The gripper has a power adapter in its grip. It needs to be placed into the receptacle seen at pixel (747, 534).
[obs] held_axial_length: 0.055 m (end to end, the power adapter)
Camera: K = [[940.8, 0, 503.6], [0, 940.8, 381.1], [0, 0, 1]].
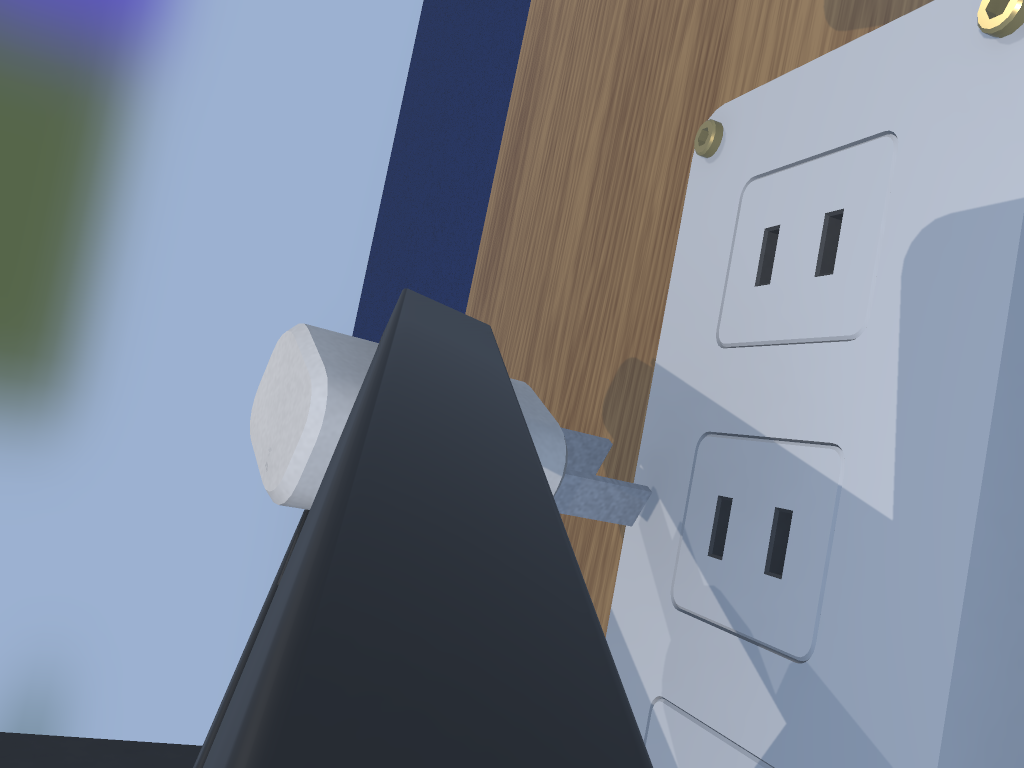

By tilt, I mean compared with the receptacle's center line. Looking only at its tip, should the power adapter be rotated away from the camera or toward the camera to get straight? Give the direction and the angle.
Toward the camera, 12°
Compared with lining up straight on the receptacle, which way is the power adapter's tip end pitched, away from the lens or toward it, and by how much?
Away from the lens, 12°
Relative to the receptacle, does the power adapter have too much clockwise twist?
Yes.
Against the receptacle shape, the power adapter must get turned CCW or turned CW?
CCW
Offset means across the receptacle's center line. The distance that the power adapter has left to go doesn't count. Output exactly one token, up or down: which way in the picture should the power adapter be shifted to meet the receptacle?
down
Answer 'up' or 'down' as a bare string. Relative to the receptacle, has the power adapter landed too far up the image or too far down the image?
up
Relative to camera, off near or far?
Far
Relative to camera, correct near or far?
Near
